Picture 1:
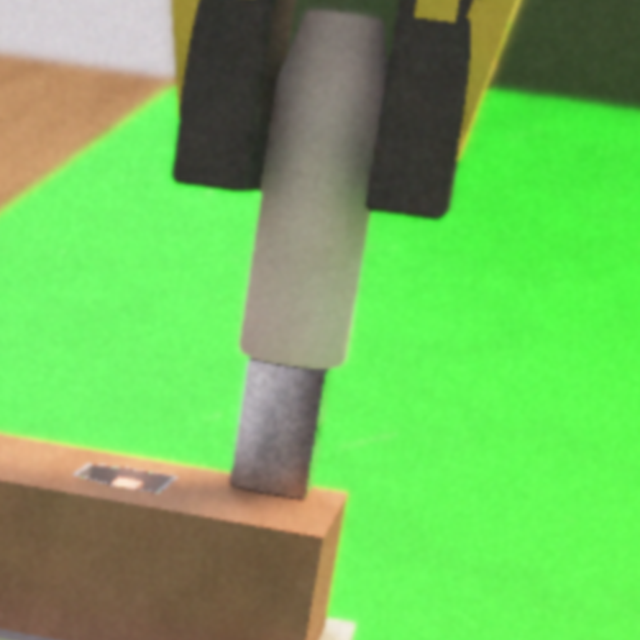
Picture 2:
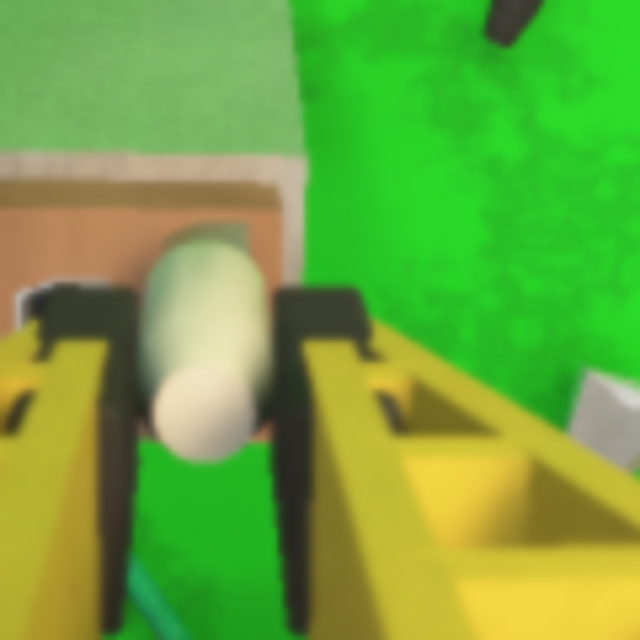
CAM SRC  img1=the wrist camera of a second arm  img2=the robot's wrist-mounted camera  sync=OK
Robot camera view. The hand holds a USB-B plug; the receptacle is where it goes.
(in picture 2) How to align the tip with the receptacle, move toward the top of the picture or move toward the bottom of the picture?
down

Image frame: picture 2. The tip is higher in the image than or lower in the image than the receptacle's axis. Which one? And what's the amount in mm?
higher, 6 mm

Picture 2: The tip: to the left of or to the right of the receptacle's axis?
right

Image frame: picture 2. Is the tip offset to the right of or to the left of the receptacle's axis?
right
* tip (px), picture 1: (270, 487)
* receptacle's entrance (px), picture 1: (124, 477)
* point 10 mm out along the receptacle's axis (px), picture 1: (139, 368)
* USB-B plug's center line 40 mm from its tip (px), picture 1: (341, 38)
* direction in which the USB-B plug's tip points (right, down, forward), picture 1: [-0.13, 0.95, 0.28]
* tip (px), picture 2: (205, 265)
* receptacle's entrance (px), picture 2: (63, 328)
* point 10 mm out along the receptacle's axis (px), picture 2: (54, 360)
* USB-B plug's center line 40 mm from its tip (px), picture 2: (204, 405)
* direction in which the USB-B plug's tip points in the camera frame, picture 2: [0.00, -0.23, 0.97]
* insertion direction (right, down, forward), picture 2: [0.00, -0.23, 0.97]
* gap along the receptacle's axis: 0 mm
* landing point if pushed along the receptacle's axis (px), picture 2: (205, 265)
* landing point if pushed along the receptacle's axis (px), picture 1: (270, 489)

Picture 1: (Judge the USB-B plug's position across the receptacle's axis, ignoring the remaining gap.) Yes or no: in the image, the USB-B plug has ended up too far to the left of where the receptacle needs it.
No
